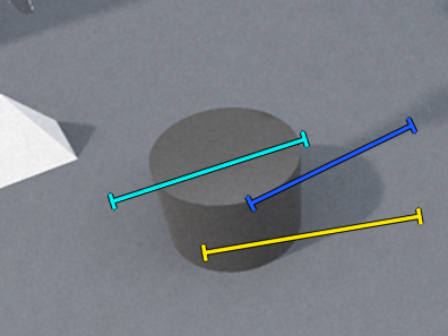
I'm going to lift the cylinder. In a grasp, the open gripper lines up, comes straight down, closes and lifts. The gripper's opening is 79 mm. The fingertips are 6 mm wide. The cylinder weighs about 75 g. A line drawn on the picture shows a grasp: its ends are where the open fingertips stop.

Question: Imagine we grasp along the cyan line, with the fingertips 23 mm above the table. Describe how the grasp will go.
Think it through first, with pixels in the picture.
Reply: Open fingertips: (112, 201) and (304, 139)
Way in: clear.
The fingers overlap it by 13 mm from their tips.
Width at the pads: 52 mm
Once gripped, the pads press on it about 10° from head-on.
Weight: about 75 g
Center of mass: (230, 188), 9 mm horizontally from the middle of where it's gripped
The pads can hold that.
Answer: It's held firmly, and lifts cleanly.
